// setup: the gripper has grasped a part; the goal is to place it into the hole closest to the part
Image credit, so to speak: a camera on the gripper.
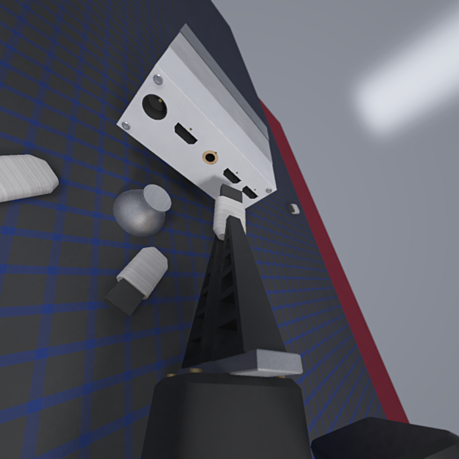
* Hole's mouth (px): (231, 176)
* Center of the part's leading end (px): (230, 190)
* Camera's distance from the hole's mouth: 20.4 cm
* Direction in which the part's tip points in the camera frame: [0.02, -0.79, 0.61]
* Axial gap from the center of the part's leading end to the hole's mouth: 20.7 mm
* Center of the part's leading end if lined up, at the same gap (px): (231, 191)
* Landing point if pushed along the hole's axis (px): (230, 175)
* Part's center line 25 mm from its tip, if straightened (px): (230, 211)
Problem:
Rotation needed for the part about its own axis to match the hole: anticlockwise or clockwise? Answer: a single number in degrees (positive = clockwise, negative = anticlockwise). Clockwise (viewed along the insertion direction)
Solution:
20
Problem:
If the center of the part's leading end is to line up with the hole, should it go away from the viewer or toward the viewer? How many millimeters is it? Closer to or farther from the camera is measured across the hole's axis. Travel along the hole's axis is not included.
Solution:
Away, 1.4 mm
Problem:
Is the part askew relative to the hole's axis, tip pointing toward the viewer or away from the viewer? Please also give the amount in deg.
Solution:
0°
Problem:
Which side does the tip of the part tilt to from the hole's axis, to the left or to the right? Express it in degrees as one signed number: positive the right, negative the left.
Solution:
0
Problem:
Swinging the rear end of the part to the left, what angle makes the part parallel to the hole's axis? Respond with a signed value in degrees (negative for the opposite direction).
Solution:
0
